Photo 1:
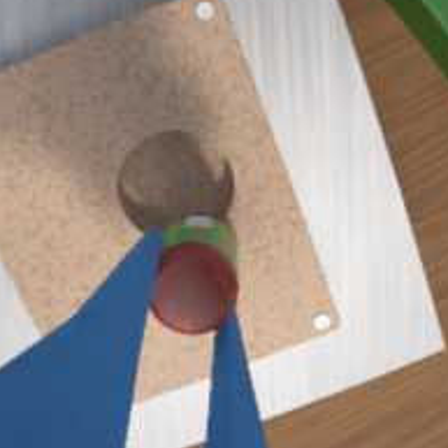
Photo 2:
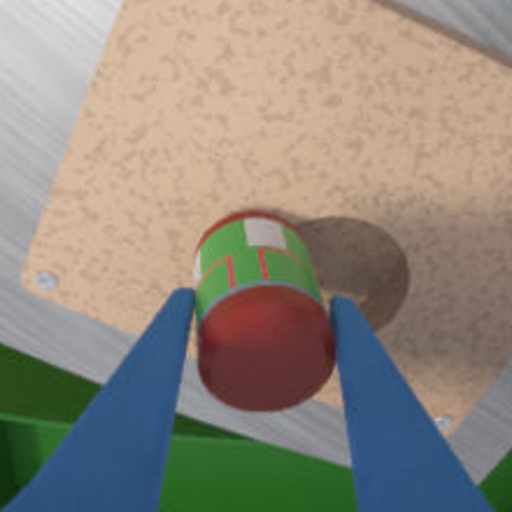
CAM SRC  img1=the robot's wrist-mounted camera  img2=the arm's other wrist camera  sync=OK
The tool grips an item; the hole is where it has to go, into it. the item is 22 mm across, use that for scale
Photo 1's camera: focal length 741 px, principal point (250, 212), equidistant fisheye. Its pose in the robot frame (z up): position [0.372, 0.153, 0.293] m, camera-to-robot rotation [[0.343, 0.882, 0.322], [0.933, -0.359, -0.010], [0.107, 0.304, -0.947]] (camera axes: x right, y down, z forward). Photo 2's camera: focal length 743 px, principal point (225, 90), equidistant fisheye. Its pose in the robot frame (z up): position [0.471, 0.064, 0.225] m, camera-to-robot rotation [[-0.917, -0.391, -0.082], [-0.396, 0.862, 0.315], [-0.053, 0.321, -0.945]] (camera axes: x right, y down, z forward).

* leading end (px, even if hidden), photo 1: (199, 249)
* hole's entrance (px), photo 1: (176, 188)
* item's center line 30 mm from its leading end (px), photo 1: (192, 287)
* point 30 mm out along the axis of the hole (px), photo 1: (177, 223)
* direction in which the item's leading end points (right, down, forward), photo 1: [-0.01, -0.26, 0.97]
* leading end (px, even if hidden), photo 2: (250, 256)
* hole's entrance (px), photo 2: (331, 285)
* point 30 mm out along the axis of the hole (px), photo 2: (343, 382)
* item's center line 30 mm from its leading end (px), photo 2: (265, 348)
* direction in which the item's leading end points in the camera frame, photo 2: [-0.05, -0.29, 0.96]
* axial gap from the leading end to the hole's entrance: 1.8 mm
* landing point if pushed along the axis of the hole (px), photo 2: (250, 252)
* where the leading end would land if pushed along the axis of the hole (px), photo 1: (199, 246)
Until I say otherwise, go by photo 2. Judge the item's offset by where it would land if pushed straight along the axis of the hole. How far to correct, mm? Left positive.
-15.9 mm
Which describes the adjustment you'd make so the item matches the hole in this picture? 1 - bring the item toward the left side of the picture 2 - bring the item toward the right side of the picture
2
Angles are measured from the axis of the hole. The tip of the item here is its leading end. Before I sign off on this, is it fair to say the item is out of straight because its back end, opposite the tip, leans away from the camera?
No
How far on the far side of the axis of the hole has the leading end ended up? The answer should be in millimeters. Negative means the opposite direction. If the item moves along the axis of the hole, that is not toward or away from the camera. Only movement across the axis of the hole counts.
-8.9
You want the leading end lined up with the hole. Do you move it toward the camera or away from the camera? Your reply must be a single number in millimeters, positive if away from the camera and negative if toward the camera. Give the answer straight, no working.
8.9
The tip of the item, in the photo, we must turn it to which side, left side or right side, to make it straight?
right
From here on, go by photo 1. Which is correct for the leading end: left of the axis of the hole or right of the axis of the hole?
right
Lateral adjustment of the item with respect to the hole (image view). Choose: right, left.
Left
